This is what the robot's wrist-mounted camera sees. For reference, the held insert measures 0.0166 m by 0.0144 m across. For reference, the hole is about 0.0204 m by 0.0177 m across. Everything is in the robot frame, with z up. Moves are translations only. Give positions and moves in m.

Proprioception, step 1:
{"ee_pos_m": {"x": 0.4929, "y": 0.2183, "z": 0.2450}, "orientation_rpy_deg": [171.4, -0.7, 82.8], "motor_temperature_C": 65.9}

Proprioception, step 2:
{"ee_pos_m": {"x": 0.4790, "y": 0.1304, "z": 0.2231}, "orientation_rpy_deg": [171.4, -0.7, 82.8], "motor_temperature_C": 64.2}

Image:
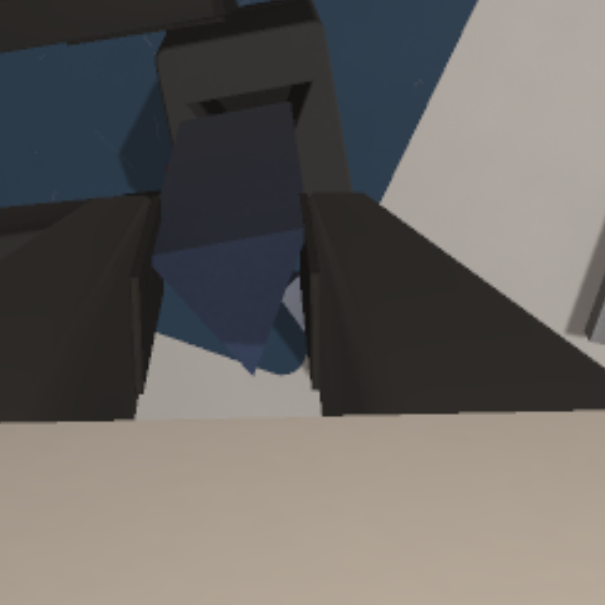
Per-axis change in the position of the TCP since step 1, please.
{"x": -0.0139, "y": -0.0879, "z": -0.0219}
